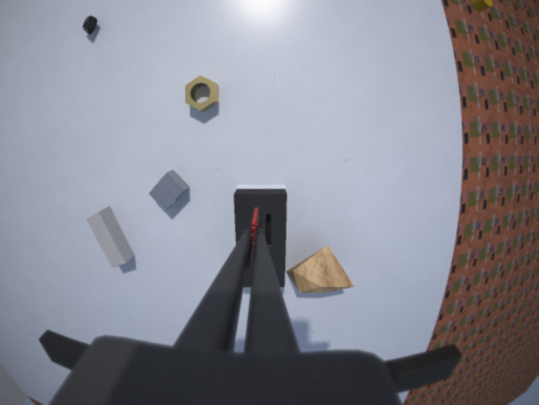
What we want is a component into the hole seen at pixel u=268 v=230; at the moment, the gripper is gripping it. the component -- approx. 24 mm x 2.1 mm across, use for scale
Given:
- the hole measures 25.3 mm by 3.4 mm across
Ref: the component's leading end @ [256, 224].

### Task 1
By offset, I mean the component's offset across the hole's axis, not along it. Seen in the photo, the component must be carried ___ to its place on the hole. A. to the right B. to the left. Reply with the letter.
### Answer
A
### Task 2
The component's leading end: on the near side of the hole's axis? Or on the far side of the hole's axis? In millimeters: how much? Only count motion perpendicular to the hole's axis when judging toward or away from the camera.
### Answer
near side, 10.8 mm
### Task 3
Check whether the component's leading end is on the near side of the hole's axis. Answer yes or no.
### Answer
yes
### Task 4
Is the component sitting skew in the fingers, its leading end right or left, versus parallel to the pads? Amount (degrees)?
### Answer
Can't tell exactly from this view: somewhere between 14 deg left and 26 deg right. I'd look again from closer, or from another side.
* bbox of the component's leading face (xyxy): [255, 207, 258, 240]
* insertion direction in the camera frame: [0.00, -0.26, 0.97]
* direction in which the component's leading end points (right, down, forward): [0.00, -0.26, 0.97]
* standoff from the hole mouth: 17.6 mm
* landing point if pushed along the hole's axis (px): [257, 216]
